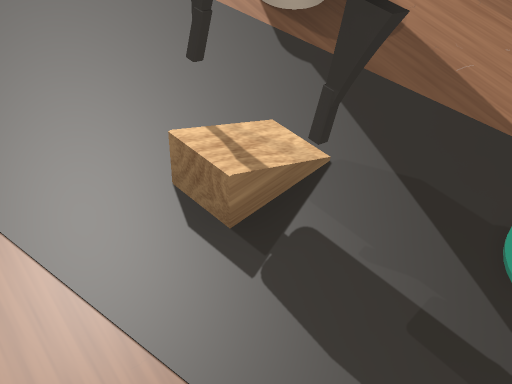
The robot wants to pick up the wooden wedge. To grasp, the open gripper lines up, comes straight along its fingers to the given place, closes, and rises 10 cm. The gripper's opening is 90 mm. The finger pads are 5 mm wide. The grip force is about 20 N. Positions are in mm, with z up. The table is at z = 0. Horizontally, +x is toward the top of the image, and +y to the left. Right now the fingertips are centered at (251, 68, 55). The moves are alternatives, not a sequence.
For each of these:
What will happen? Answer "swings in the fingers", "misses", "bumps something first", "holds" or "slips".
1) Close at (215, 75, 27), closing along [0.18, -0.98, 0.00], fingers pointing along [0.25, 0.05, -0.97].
slips
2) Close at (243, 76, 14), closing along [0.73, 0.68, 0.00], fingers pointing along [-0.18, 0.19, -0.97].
holds
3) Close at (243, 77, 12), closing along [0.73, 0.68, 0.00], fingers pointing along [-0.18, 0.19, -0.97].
holds
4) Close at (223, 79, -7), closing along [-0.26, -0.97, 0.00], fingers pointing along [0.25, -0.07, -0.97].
bumps something first
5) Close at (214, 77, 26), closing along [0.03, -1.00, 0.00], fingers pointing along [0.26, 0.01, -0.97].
slips
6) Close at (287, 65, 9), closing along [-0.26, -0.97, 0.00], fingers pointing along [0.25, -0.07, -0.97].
slips
